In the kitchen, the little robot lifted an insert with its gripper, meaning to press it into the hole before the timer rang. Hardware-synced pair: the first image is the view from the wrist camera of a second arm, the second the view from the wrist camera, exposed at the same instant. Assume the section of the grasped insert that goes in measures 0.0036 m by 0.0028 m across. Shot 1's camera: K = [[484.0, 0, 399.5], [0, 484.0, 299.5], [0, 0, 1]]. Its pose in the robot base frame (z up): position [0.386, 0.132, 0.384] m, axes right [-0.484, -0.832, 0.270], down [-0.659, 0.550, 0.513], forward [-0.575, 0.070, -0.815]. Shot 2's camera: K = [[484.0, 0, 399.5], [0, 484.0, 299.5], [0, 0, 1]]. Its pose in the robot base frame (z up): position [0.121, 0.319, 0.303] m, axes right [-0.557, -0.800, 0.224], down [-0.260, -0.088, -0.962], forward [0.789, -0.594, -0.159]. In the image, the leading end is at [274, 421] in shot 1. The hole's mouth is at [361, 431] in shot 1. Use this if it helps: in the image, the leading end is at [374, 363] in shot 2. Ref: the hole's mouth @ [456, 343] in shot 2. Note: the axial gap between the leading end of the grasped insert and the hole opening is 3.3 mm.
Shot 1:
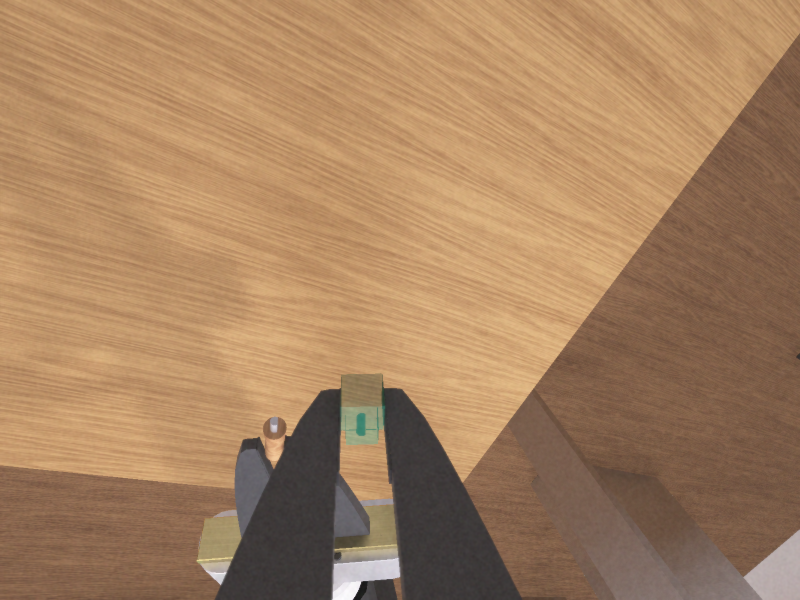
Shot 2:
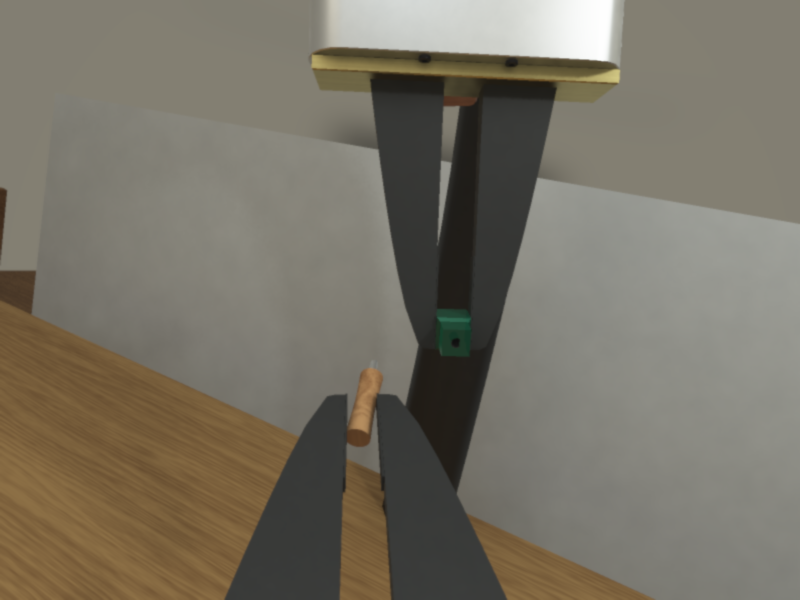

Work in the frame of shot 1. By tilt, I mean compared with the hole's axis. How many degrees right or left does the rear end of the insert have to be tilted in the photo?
5° right.
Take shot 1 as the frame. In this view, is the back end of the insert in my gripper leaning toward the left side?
Yes
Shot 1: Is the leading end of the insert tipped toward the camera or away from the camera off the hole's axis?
Toward
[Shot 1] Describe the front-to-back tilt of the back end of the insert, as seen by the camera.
Leaning away from the camera
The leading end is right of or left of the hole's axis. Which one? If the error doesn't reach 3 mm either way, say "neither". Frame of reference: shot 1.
Left
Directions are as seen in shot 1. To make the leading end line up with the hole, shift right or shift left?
Right
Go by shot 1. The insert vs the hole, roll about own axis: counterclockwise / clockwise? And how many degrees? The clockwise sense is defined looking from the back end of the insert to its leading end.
Hard to tell from this view: somewhere between 3° clockwise and 26° counterclockwise. I'd look again from closer, or from another side.
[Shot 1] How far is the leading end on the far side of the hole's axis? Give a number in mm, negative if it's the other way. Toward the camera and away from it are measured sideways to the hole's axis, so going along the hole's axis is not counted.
11.9
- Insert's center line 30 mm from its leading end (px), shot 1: [275, 445]
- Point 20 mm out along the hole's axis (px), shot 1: [361, 462]
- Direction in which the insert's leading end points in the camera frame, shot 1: [0.21, -0.55, -0.81]
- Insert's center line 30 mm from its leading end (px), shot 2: [361, 420]
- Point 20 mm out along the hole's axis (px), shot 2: [463, 363]
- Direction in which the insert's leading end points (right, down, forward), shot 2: [0.12, -0.56, 0.82]
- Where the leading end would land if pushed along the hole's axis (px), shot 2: [375, 359]
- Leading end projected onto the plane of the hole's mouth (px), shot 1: [273, 415]
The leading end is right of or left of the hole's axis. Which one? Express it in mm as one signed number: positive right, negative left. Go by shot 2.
-33.6
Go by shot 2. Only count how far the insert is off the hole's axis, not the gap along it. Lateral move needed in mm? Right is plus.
33.6 mm
